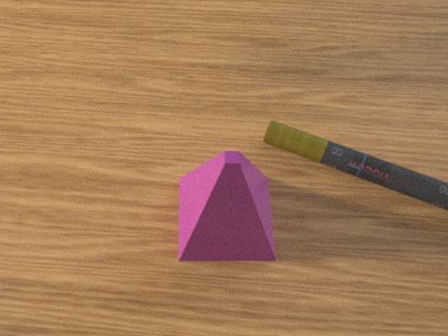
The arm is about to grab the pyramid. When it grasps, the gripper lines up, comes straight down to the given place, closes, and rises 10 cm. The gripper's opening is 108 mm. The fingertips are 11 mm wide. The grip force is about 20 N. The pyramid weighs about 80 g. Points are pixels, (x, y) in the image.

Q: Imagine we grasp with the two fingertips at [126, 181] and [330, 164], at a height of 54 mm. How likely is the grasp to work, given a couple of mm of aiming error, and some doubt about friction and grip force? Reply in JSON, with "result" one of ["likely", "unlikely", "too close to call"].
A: {"result": "likely"}
